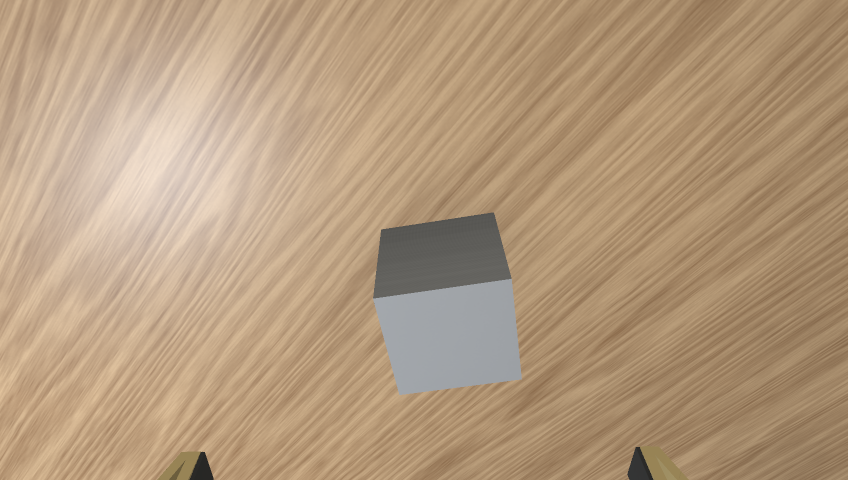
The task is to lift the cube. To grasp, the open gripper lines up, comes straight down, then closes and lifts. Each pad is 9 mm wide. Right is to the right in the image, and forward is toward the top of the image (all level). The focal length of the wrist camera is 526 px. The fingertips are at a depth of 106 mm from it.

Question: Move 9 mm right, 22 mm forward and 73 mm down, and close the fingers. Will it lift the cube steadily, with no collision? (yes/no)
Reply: no
